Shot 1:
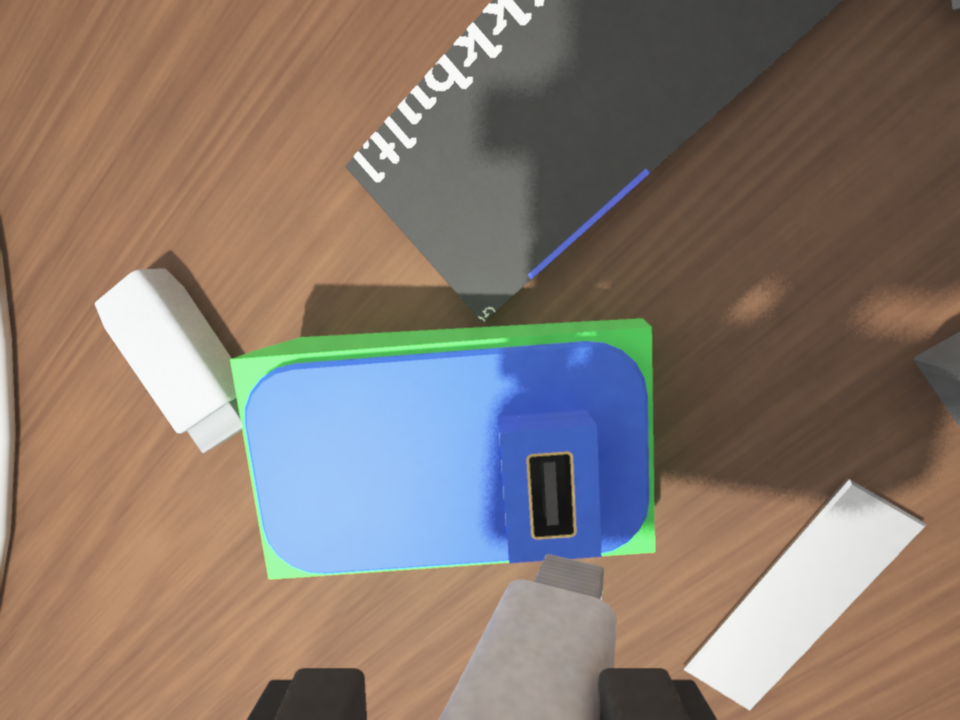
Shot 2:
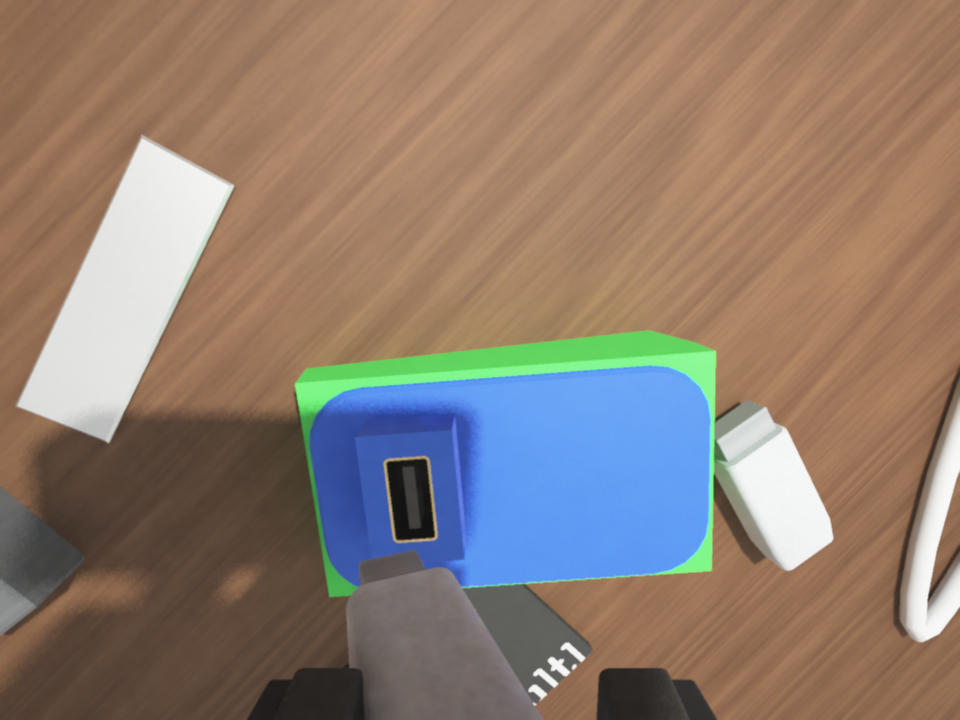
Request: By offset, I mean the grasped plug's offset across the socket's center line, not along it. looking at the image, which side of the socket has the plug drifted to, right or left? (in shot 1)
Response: left
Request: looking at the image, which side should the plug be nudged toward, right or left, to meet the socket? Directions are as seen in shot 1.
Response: right
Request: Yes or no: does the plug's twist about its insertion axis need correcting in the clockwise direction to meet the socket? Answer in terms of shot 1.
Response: No
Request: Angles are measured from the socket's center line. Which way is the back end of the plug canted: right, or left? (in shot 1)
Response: It's canted left.
